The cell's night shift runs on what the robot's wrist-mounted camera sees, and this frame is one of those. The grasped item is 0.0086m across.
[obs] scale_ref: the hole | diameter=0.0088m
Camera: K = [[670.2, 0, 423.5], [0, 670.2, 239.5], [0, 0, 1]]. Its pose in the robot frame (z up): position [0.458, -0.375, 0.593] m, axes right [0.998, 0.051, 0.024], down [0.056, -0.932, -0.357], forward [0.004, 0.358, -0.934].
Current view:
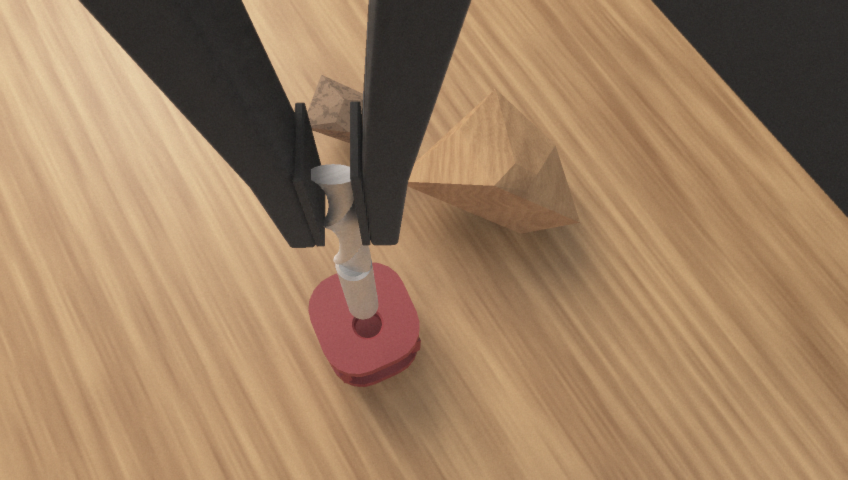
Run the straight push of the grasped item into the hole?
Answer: Yes. It's lined up and straight, so guide it straight in.

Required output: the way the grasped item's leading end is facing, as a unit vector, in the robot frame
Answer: [0.00, 0.00, -1.00]

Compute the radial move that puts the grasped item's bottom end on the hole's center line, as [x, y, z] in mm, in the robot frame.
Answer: [0.0, 0.1, 0.0]

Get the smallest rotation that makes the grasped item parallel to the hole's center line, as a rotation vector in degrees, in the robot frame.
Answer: [0, 0, 0]

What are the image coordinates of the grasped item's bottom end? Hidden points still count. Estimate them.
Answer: x=363, y=305

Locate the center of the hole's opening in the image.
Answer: x=367, y=323

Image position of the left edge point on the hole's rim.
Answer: x=354, y=323

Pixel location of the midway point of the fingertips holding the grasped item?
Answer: x=343, y=213

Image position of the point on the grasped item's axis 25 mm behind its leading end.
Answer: x=357, y=278

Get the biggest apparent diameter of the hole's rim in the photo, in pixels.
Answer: 28

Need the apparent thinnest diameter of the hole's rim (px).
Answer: 27

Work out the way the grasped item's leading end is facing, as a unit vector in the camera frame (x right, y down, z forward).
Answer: [-0.02, 0.36, 0.93]

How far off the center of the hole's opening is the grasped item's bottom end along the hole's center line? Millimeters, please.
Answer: Can't tell exactly when looking along the axis: about 8 to 30 mm. A side view would settle it.

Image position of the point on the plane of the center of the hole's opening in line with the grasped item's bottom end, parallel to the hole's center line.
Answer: x=367, y=324
